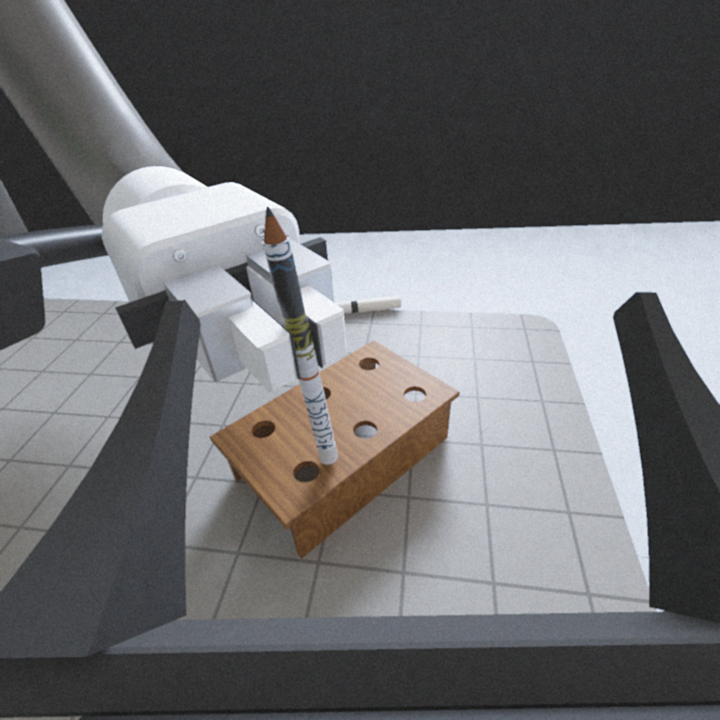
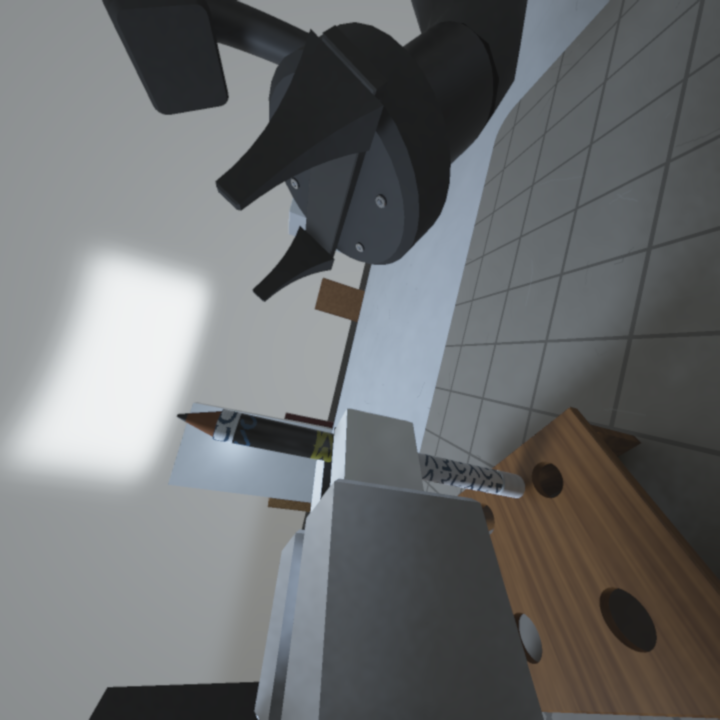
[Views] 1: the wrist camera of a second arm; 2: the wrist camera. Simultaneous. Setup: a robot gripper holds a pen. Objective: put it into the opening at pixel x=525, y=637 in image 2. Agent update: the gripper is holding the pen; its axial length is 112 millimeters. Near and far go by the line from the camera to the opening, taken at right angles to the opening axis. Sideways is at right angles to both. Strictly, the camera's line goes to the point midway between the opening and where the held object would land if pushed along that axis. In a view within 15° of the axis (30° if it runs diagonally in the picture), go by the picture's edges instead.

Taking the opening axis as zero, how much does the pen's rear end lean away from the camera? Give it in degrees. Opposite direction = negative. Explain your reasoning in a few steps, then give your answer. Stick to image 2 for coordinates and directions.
Leading end at [517, 486]
50 mm back along its center line: [396, 461]
If it were straight, that would be at [391, 464]
The difference has a component of 4.7 px closer to the camera
At about 1.53 px/mm, that's 4.7 / 1.53 = 3.1 mm
Its rear end leans asin(3.1 / 50) = 4° that way, so its leading end points farther from the camera
=> -4

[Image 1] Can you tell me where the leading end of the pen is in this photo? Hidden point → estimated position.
[329, 458]

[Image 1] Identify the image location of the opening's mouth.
[320, 394]

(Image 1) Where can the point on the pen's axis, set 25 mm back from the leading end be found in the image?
[319, 419]

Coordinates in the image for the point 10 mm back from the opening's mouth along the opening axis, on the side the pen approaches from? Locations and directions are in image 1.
[317, 379]

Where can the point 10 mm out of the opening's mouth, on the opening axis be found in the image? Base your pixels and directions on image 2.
[499, 636]

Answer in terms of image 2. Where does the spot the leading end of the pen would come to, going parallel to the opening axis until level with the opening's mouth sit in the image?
[520, 486]

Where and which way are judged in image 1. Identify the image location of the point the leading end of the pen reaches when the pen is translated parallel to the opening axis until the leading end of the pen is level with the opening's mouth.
[329, 460]
